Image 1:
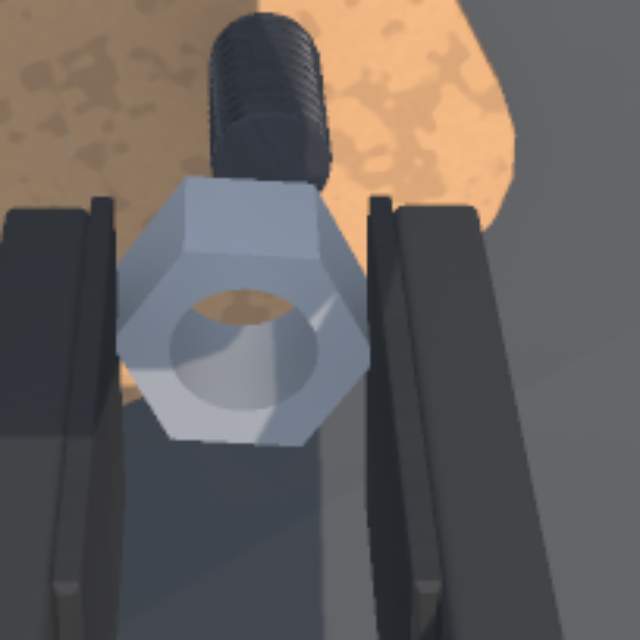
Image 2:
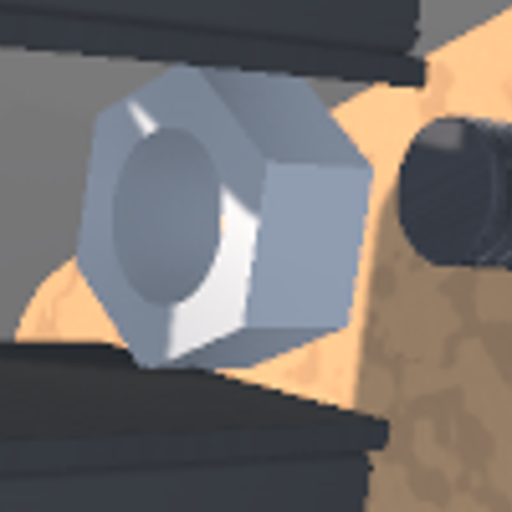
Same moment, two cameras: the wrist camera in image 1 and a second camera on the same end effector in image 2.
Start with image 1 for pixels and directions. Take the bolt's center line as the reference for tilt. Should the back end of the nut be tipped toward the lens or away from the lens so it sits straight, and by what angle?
Toward the lens, 3°
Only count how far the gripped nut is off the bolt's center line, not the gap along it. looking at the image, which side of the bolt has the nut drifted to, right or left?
left
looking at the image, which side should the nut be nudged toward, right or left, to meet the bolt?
right
